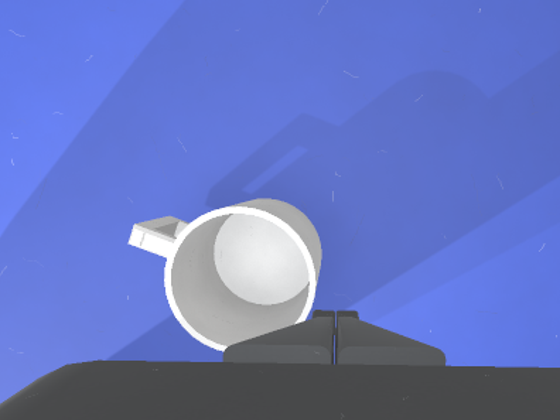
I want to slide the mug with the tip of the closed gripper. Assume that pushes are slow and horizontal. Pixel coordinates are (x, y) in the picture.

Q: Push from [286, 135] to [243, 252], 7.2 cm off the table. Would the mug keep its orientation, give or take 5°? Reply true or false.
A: true
